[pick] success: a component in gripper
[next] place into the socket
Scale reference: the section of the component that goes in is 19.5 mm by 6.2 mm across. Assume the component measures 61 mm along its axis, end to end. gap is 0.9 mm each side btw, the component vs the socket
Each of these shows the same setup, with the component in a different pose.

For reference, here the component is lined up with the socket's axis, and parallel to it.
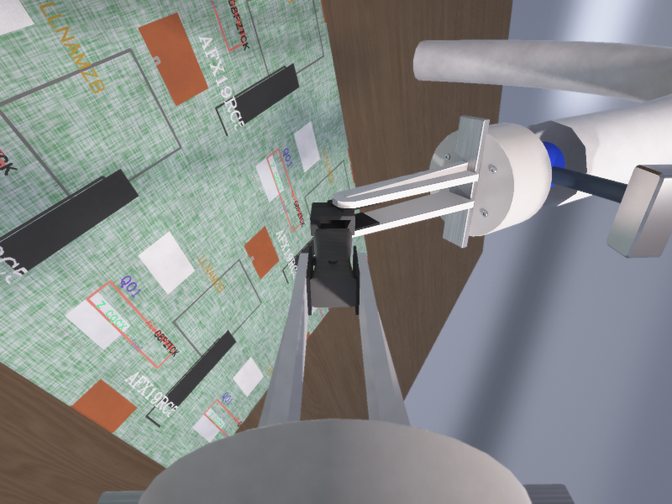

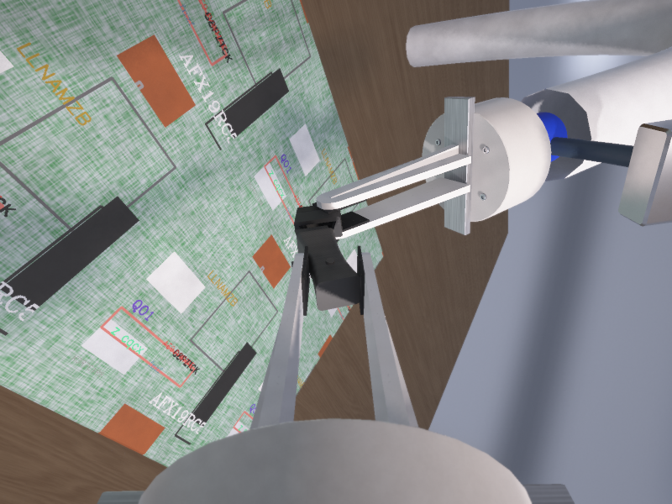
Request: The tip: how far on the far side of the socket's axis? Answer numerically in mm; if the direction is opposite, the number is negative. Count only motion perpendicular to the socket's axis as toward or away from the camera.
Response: 0.7
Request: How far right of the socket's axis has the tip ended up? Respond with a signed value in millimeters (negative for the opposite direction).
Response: -4.2
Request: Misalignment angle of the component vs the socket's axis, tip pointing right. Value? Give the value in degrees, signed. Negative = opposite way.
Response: -15
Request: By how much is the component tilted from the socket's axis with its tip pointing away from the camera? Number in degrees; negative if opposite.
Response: -1
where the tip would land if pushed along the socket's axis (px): [311, 230]
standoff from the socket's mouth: 2.7 mm

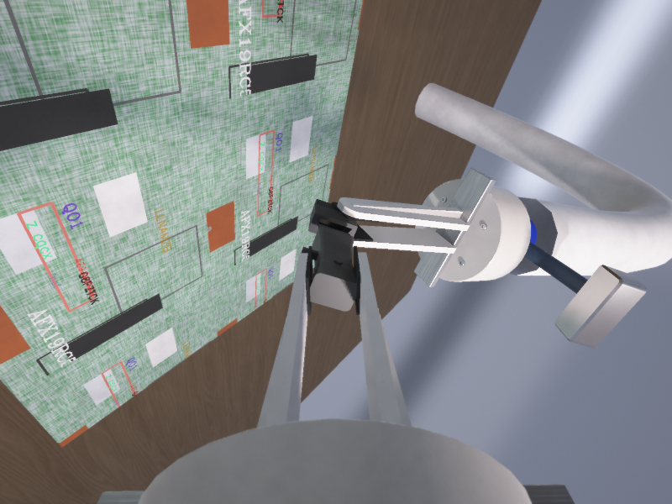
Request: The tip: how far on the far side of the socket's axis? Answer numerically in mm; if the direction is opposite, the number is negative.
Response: 0.2
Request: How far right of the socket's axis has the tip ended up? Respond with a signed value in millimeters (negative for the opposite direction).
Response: -0.1
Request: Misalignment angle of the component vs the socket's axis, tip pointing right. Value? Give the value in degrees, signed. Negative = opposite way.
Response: 0
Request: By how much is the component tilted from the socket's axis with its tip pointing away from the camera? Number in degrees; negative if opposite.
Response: -1
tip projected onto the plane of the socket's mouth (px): [332, 229]
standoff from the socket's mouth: 5.4 mm

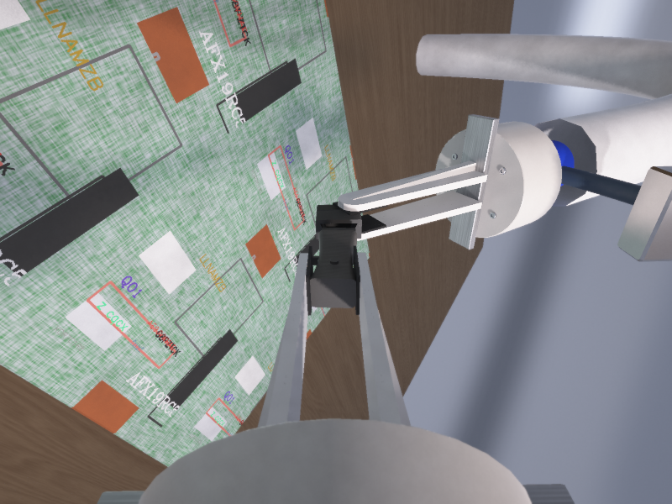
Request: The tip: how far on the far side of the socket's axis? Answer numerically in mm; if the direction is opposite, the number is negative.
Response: -0.1
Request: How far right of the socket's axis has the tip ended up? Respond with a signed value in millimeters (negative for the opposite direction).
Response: 0.0
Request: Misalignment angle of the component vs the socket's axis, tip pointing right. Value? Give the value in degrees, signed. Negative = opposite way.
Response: 4
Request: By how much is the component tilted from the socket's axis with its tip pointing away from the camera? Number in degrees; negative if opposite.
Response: 0
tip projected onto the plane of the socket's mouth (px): [338, 229]
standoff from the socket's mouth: 3.5 mm

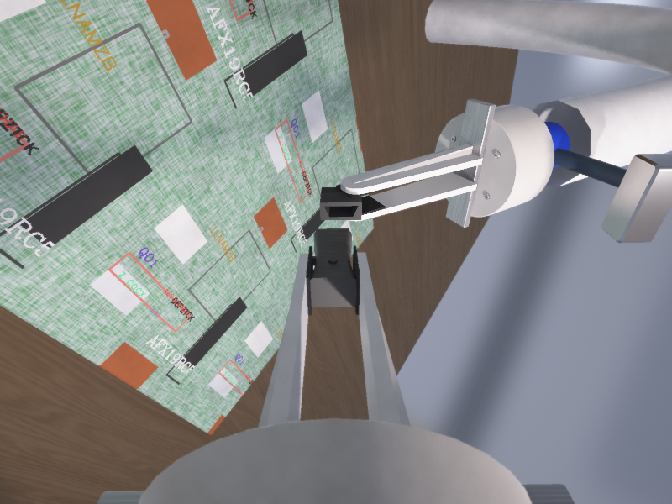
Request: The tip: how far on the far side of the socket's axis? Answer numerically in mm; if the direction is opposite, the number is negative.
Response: -0.8
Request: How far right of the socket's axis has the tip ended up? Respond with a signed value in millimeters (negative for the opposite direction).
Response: -4.9
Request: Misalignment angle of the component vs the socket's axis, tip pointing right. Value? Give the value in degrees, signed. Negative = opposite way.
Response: -1
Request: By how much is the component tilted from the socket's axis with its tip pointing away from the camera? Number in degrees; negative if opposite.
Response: 6
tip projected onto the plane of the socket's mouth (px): [333, 210]
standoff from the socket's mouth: 28.0 mm
